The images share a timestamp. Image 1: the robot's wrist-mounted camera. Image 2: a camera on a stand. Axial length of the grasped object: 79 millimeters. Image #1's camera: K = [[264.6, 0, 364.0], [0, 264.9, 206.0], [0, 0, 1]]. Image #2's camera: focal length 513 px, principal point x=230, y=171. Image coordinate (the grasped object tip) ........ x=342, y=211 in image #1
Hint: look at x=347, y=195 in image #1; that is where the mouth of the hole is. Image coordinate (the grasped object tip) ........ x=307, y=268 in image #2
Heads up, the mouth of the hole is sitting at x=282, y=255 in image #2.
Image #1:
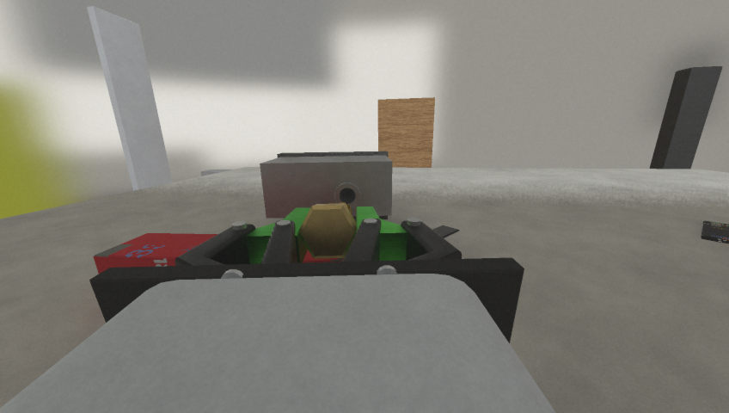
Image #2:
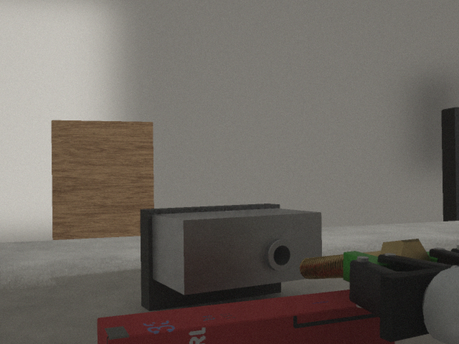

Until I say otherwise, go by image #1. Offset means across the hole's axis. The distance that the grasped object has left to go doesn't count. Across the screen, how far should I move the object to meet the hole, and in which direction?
2 mm to the right
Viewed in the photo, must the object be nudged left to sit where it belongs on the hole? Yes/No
No
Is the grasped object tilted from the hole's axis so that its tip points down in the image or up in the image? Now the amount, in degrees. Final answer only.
down, 11 degrees
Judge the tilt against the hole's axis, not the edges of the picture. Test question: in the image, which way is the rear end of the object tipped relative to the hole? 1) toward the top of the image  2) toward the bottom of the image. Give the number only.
1
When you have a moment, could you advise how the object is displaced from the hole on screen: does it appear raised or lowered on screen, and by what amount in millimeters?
Lowered, 3 mm
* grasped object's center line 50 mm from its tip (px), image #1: x=335, y=221
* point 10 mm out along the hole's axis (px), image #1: x=346, y=199
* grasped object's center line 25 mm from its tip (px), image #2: x=335, y=266
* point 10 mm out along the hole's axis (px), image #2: x=291, y=257
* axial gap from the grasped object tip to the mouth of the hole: 29 mm
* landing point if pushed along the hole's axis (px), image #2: x=279, y=261
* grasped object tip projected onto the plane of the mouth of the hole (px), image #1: x=345, y=200
